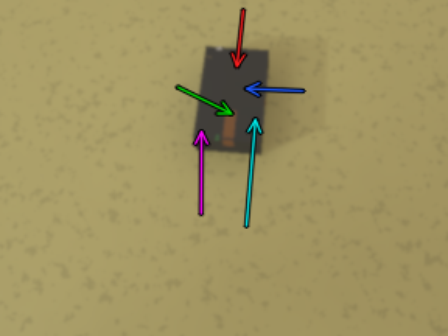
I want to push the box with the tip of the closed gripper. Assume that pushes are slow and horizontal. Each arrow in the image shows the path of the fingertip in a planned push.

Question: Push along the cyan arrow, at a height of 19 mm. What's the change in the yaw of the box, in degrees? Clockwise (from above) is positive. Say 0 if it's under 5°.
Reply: -7
